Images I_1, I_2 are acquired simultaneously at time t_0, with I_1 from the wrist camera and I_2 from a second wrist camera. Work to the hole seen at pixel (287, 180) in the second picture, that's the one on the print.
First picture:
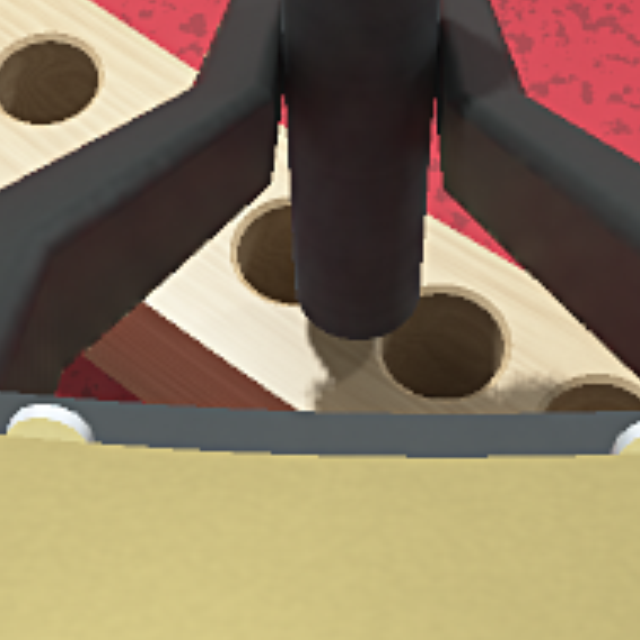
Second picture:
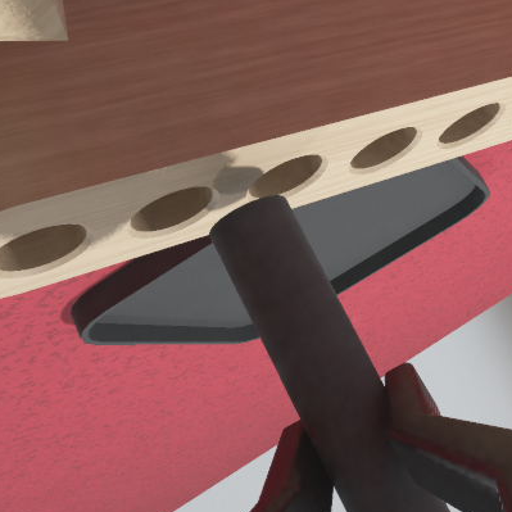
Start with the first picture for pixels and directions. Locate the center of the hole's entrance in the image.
(296, 250)
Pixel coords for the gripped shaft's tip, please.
(357, 287)
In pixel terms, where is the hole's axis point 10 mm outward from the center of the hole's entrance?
(294, 212)
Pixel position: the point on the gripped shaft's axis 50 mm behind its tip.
(360, 40)
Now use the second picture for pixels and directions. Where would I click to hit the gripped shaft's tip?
(248, 217)
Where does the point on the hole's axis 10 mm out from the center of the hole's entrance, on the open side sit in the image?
(308, 221)
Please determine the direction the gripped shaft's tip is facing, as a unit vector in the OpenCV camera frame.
[-0.47, -0.86, 0.21]
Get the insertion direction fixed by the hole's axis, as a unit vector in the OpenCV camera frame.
[-0.46, -0.85, 0.25]
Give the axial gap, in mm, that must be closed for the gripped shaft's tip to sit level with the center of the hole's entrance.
6.5 mm
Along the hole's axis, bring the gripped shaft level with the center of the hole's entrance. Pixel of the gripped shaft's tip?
(234, 189)
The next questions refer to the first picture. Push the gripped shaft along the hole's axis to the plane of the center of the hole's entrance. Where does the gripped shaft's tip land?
(357, 310)
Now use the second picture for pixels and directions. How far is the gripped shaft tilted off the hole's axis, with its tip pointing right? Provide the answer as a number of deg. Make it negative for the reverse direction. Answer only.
-0.8
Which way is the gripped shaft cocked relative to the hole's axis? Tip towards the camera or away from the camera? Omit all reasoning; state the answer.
Towards
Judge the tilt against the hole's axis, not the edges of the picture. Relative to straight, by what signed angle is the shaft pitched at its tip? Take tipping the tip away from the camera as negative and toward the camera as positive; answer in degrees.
+2.2°
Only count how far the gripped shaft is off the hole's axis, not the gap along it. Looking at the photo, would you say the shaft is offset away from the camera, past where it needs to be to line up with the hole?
No
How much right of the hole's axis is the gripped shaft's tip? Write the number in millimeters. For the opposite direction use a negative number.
-10.3
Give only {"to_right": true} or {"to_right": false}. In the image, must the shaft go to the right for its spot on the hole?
{"to_right": true}
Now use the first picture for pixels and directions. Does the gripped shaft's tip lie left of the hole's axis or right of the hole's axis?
Right
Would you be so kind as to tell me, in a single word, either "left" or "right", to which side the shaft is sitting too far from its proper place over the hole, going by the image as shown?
right
